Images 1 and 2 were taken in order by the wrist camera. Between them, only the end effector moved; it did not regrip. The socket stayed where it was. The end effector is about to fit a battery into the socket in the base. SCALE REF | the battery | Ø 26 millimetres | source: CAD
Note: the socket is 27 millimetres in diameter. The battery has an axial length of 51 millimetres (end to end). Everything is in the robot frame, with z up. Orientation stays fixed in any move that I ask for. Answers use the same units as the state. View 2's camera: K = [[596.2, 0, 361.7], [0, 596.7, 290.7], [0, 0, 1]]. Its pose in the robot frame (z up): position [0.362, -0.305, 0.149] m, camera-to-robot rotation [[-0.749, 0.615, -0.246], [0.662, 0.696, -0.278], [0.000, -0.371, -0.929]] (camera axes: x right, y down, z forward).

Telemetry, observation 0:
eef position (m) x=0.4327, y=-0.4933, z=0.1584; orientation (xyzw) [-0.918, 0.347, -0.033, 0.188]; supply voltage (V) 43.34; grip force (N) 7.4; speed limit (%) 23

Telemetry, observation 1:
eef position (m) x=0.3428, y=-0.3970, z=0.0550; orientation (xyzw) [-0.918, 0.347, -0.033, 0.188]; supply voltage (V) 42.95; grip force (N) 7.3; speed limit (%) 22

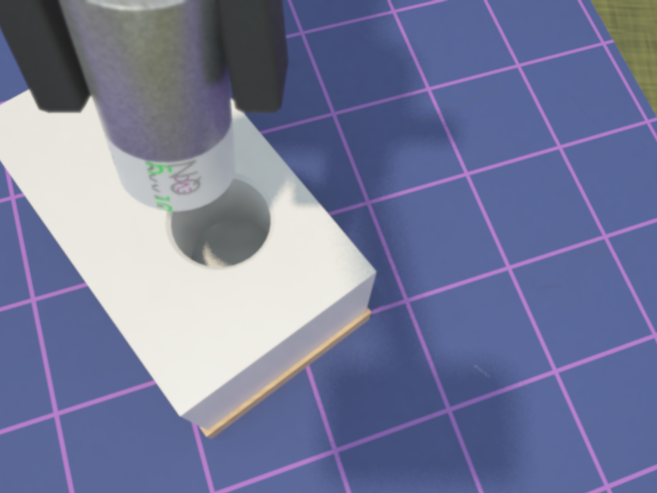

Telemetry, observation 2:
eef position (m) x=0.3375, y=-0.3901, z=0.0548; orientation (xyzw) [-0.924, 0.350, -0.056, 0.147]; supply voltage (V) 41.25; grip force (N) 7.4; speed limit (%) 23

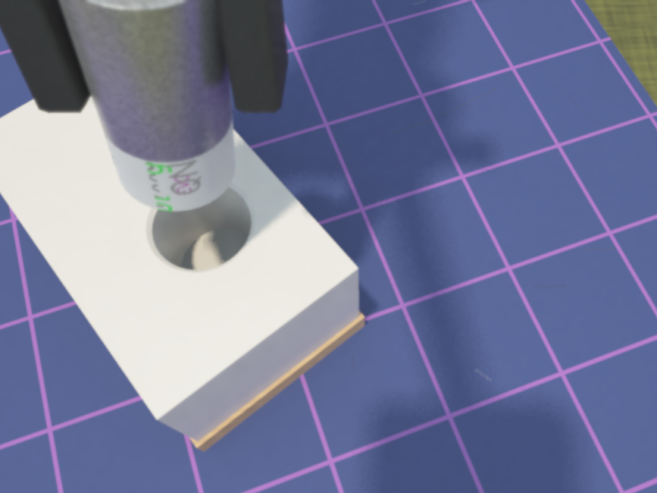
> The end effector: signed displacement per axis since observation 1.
x=-0.0053, y=0.0069, z=-0.0002
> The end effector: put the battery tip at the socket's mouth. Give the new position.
x=0.3387, y=-0.3910, z=0.0280
